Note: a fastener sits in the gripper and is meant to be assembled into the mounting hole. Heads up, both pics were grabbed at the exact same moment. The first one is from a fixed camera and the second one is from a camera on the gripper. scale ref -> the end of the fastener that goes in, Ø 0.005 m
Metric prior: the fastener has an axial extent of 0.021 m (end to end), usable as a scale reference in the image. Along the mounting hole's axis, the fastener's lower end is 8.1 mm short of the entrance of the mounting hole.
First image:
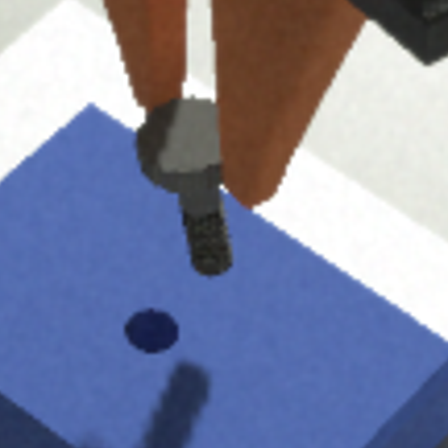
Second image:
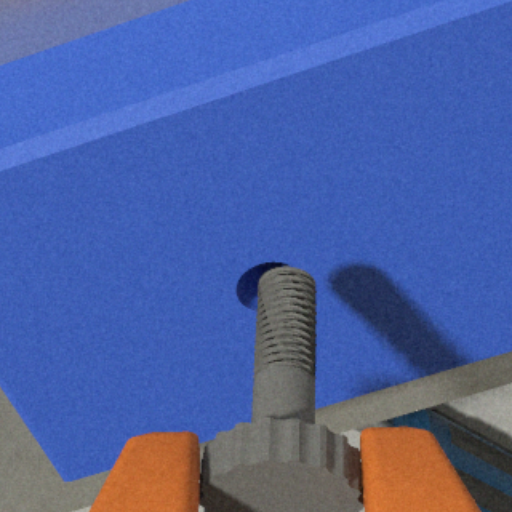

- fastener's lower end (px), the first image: x=212, y=261
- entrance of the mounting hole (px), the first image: x=151, y=330
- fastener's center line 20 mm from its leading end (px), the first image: x=188, y=140
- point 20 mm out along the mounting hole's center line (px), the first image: x=160, y=221
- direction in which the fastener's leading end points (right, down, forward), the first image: [0.17, 0.79, 0.59]
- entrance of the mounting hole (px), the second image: x=269, y=287
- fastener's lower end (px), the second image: x=287, y=284
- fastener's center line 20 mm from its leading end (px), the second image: x=281, y=491
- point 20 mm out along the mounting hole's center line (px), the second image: x=302, y=453
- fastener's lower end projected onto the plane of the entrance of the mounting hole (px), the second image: x=274, y=223
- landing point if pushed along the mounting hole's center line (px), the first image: x=208, y=305
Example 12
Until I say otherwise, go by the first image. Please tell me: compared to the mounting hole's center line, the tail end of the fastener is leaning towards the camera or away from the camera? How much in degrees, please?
away, 3.3 degrees
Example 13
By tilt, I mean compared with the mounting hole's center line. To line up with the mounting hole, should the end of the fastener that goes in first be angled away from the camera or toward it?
away
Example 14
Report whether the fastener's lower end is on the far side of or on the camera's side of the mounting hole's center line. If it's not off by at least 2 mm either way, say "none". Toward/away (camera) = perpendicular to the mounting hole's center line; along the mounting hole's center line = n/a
far side
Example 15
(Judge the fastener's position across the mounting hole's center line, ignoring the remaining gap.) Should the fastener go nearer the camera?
Yes
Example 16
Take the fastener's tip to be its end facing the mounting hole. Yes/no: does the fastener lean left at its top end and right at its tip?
yes
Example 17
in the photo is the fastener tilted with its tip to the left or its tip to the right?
right
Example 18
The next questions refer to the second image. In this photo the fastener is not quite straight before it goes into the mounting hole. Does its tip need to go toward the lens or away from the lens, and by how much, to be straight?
Away from the lens, 5.4°
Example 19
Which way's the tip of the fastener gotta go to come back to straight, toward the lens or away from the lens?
Away
